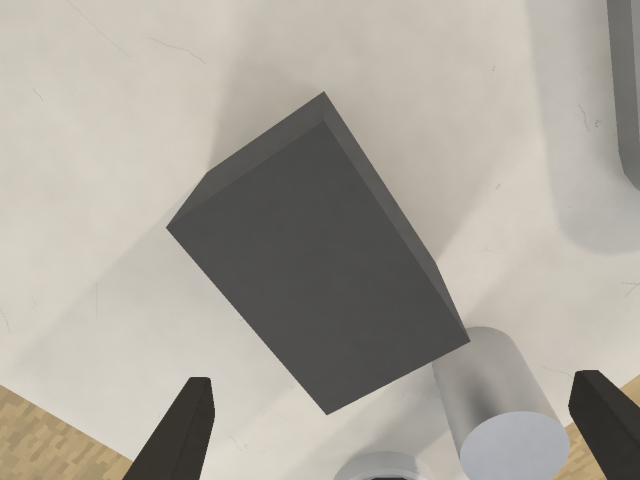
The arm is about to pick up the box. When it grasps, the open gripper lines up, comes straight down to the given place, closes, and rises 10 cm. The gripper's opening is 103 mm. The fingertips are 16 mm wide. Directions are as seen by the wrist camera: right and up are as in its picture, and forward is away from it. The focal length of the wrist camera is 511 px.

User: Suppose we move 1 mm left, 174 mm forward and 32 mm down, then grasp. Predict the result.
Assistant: It slips out as the fingers close.

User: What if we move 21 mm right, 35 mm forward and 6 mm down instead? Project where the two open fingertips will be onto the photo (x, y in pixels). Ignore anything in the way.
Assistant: [291, 381] and [580, 376]

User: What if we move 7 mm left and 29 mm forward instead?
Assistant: [209, 370] and [509, 364]

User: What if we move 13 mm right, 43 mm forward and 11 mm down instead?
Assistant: [271, 389] and [549, 385]

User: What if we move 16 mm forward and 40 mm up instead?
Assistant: [223, 255] and [546, 248]
